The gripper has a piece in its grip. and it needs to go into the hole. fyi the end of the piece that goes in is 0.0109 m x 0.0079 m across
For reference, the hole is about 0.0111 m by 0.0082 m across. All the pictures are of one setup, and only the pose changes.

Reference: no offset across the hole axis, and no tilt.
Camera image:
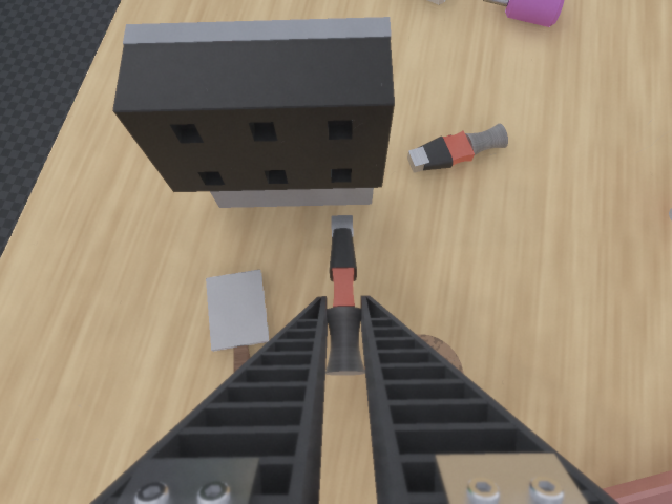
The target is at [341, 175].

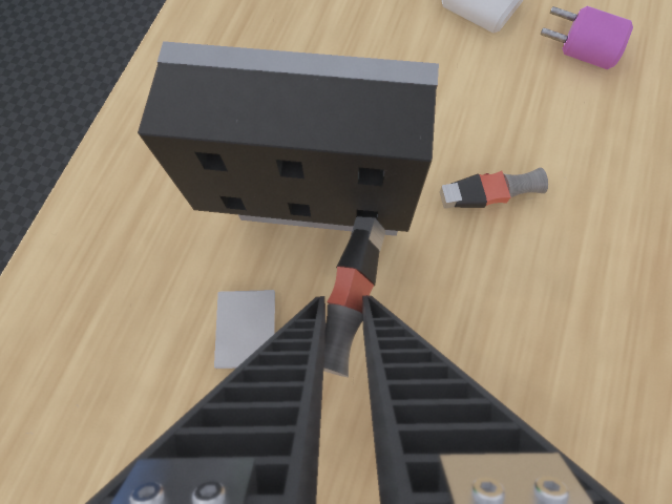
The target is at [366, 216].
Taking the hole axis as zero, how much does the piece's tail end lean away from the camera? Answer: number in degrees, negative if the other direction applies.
0.5
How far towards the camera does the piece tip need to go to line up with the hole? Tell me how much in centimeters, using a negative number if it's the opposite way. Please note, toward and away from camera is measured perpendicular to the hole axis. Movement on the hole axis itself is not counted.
0.19

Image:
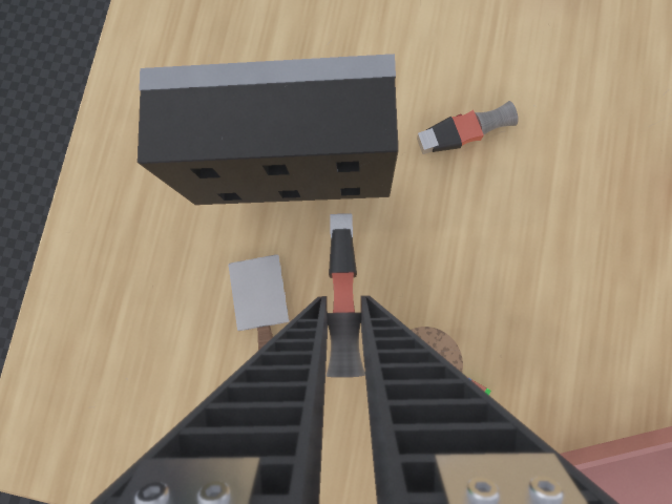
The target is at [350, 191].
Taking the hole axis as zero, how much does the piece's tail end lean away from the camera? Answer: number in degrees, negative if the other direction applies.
0.1
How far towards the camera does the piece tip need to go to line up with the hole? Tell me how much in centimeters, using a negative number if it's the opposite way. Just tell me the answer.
-2.26

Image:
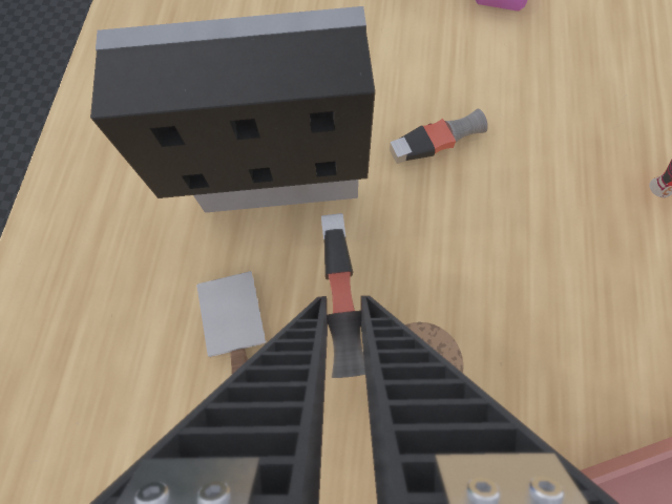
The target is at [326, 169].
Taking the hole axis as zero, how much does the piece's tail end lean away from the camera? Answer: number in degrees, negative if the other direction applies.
10.2
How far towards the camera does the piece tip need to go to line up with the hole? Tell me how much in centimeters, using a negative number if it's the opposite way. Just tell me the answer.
-0.46

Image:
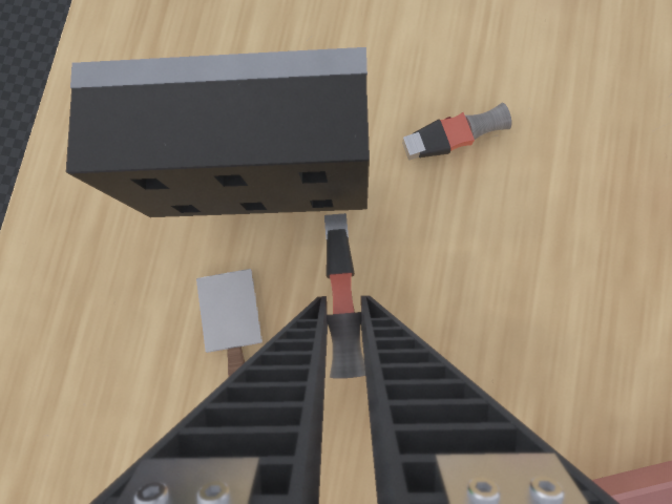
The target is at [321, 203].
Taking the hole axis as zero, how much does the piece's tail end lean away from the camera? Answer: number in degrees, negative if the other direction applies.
1.9
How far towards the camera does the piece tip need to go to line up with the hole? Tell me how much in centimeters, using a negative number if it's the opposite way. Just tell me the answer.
-0.23

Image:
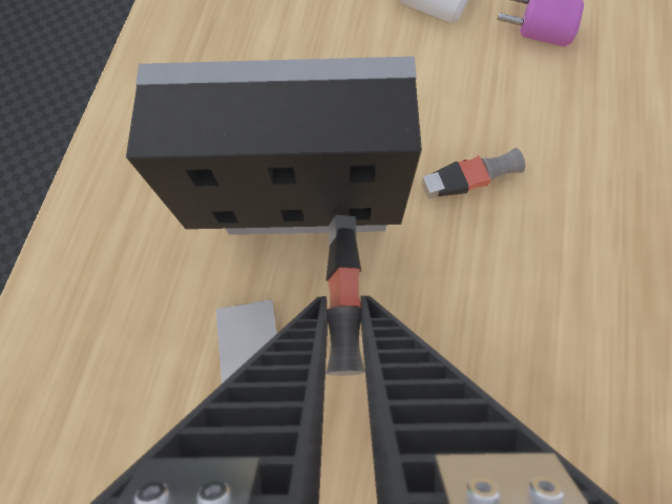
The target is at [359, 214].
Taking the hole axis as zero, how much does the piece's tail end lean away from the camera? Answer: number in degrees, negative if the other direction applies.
-0.4
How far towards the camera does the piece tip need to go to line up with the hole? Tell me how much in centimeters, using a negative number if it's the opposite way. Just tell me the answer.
0.10

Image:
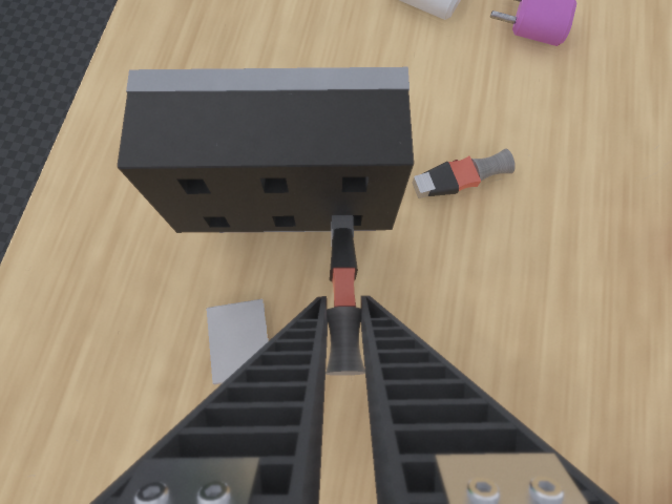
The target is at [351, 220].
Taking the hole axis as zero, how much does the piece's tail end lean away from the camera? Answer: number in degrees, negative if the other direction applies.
-1.8
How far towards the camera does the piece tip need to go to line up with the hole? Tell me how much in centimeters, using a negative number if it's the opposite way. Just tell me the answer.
-0.08

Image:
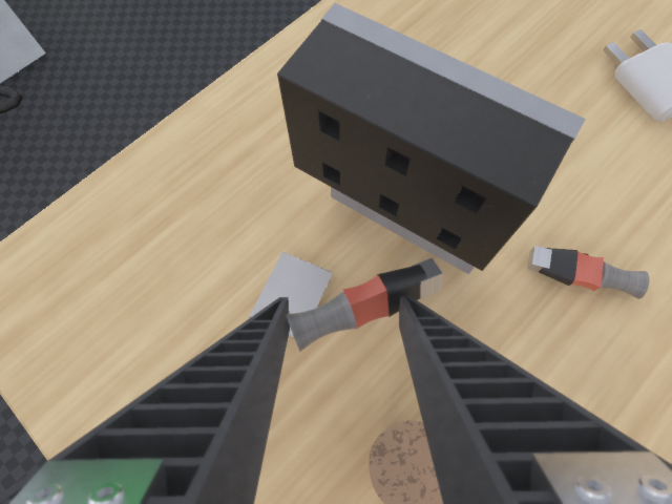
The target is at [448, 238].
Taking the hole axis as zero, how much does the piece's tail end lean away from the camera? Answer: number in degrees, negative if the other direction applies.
-1.0
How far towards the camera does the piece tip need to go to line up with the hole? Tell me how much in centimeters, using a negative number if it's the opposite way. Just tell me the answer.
0.37
